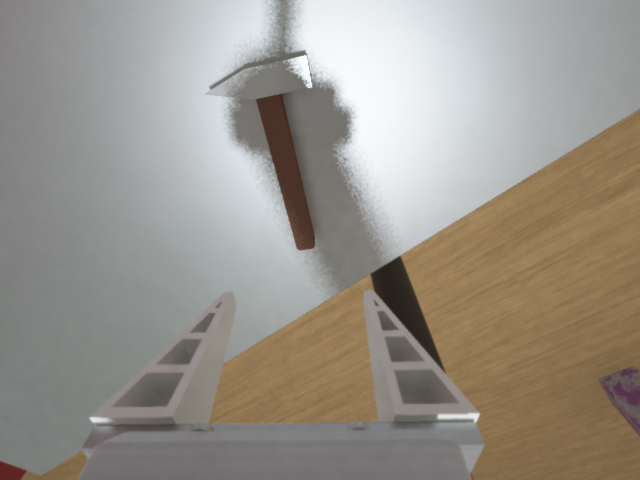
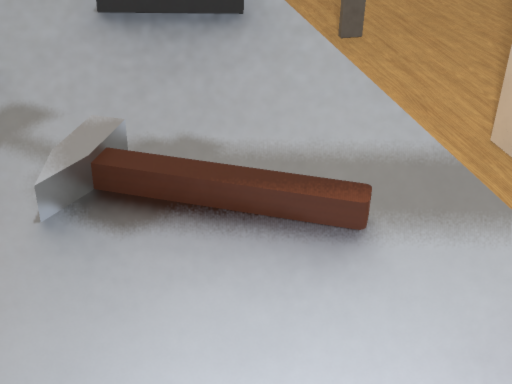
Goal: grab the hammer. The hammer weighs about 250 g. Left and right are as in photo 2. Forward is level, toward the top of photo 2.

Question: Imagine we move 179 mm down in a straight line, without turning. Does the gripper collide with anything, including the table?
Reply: Yes.
